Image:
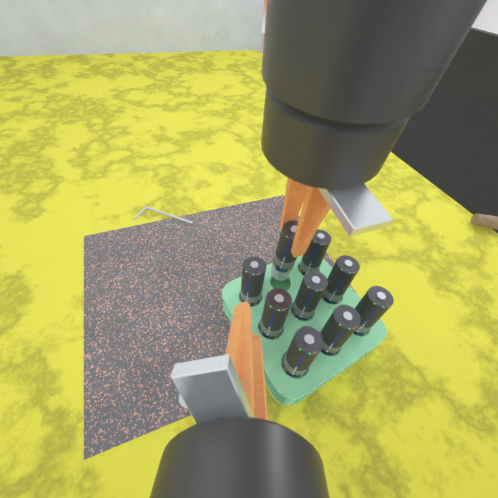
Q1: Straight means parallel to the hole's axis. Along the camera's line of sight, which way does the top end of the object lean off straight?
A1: Toward the camera

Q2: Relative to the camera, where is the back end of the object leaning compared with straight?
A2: Toward the camera

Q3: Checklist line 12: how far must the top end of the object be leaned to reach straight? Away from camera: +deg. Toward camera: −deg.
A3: 8°

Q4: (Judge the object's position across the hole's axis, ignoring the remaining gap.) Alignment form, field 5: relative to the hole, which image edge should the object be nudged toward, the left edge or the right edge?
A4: Right edge

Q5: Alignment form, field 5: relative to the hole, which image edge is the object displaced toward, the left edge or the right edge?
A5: Left edge

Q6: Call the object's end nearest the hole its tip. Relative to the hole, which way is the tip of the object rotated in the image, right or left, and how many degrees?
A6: Left, 3 degrees

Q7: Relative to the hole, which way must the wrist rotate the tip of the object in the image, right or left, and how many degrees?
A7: Right, 3 degrees

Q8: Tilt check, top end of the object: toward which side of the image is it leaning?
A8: Right

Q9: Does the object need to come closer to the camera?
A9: Yes.

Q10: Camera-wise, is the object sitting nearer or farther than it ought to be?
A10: farther
